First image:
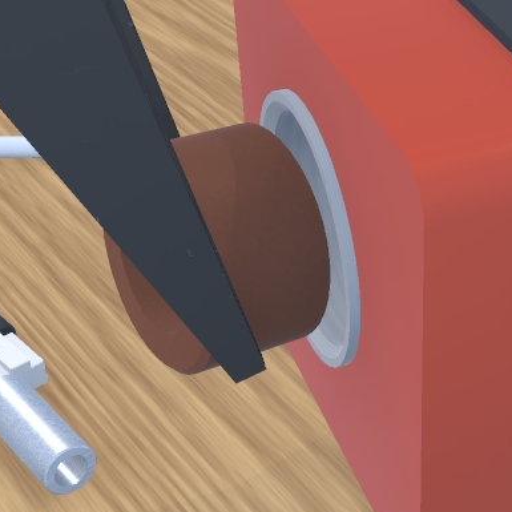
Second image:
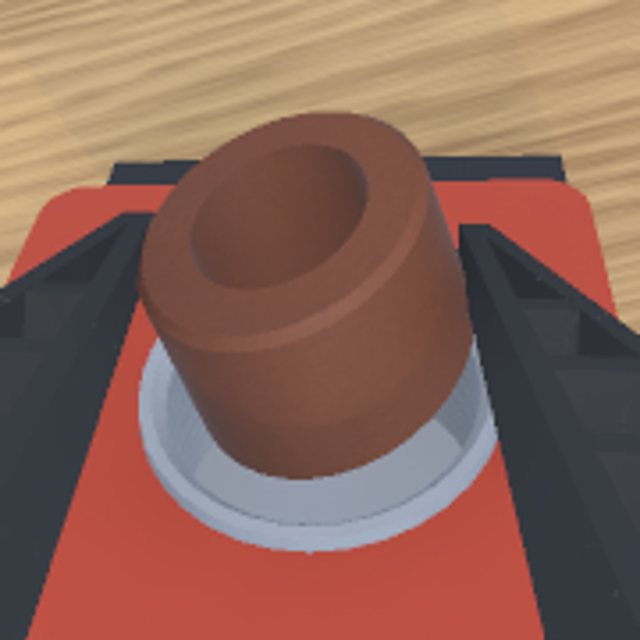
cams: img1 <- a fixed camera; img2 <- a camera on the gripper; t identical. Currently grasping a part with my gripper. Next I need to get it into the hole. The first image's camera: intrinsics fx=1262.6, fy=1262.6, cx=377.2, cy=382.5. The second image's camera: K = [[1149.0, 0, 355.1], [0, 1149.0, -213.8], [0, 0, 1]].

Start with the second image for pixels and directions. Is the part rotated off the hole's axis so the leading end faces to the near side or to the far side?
Far side
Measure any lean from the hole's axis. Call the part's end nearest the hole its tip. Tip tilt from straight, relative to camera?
5° away from the camera.
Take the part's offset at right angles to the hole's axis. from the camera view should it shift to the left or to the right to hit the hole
to the left
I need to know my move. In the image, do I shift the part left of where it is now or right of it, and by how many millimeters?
Left of it, 2 mm
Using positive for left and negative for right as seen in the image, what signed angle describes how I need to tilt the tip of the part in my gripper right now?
15°
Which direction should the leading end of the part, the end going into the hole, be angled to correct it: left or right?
left
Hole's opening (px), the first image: (301, 232)
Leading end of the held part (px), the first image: (268, 232)
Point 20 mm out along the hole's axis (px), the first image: (181, 259)
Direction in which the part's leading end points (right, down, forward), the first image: [0.81, -0.30, 0.51]
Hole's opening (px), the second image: (322, 371)
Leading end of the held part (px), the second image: (334, 338)
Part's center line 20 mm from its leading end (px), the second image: (282, 219)
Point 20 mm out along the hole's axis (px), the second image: (313, 237)
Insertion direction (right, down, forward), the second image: [0.04, 0.96, 0.29]
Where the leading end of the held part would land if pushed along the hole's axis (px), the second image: (336, 372)
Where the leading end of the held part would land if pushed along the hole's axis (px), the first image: (298, 226)
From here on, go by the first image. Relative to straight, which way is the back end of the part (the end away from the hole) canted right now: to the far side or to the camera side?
Camera side
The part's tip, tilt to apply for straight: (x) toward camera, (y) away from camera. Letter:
x
